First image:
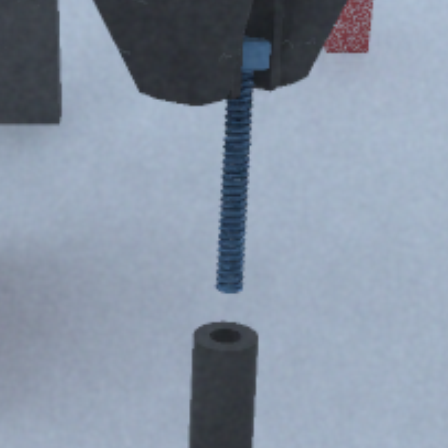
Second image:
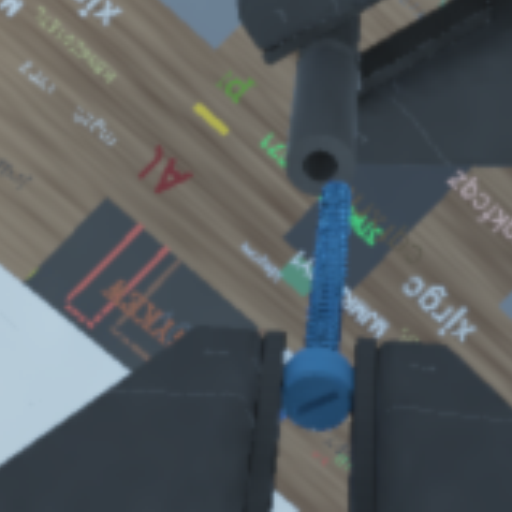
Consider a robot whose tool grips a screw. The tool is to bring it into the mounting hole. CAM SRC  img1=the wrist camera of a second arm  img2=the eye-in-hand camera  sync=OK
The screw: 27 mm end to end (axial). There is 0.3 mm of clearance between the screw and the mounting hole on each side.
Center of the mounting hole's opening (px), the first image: (225, 335)
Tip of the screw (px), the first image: (229, 289)
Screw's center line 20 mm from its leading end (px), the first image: (239, 103)
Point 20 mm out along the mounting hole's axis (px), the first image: (234, 158)
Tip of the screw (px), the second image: (336, 193)
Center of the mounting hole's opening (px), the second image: (320, 165)
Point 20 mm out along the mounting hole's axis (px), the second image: (309, 299)
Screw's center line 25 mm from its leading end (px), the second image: (317, 387)
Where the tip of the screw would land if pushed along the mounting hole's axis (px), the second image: (338, 155)
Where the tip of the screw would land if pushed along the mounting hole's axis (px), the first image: (226, 345)
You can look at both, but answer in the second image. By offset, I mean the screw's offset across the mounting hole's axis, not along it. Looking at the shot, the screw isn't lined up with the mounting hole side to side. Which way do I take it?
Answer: Left
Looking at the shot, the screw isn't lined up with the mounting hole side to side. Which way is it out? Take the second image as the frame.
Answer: Right
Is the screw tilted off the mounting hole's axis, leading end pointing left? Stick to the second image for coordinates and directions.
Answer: No
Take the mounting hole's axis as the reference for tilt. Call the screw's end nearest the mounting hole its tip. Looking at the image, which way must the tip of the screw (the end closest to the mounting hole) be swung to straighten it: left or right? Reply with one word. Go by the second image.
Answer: left
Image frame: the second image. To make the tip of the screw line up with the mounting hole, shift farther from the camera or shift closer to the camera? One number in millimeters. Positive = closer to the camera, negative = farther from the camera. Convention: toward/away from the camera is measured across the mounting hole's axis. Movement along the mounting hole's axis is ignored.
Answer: -1.3
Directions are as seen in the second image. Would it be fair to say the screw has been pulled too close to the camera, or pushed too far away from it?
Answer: pulled
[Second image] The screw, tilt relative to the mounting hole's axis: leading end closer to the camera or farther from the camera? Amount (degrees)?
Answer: Closer, 0.6°
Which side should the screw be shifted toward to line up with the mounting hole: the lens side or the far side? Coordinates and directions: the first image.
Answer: the far side
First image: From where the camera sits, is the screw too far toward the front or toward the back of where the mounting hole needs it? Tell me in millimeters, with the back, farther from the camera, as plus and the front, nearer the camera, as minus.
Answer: -2.3 mm
